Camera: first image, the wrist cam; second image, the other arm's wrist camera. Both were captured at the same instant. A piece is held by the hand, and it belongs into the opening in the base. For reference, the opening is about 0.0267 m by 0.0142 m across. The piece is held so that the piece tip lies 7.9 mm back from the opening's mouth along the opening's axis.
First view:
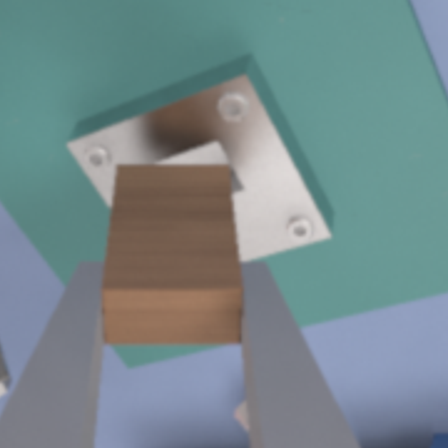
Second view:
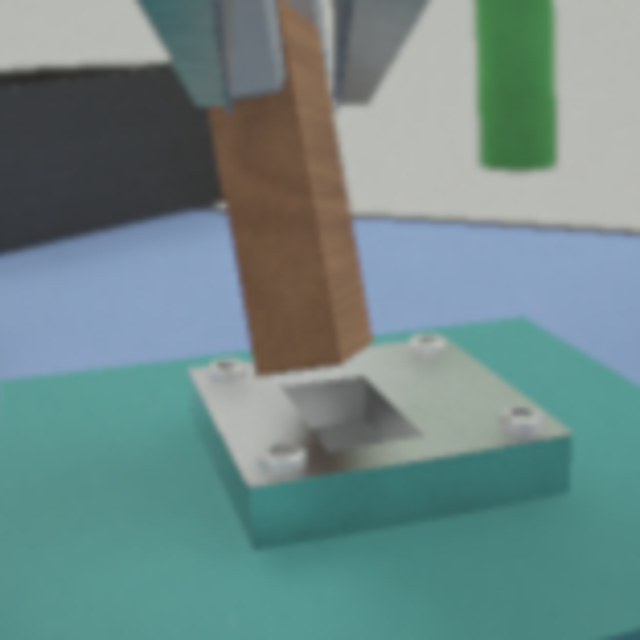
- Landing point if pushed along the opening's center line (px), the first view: x=179, y=168
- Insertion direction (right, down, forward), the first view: [0.19, -0.68, 0.71]
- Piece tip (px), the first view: x=172, y=188

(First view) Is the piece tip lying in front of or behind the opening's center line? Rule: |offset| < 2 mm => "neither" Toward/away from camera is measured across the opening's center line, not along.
In front

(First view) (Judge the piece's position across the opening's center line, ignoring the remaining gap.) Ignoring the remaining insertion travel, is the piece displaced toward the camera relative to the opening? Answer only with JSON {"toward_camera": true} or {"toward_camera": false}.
{"toward_camera": true}

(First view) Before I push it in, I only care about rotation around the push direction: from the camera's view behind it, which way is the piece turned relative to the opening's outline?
Clockwise

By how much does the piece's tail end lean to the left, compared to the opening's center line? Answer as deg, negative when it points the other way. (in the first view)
-8

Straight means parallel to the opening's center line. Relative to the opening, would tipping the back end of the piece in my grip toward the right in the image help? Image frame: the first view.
No

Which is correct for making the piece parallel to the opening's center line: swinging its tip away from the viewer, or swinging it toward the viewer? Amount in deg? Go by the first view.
Toward, 13°

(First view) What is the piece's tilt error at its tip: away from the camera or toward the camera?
The tip is off by 13° away from the camera.
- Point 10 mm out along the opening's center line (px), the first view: x=172, y=209
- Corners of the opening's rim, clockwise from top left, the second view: x=279, y=386, x=364, y=374, x=426, y=436, x=328, y=451

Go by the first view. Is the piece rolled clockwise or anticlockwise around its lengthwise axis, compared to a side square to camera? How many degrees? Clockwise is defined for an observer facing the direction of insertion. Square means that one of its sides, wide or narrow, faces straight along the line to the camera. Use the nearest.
0°
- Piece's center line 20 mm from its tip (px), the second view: x=295, y=225
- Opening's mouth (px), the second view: x=348, y=409
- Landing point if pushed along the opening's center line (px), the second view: x=320, y=409
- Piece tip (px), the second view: x=319, y=359
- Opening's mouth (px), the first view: x=180, y=183
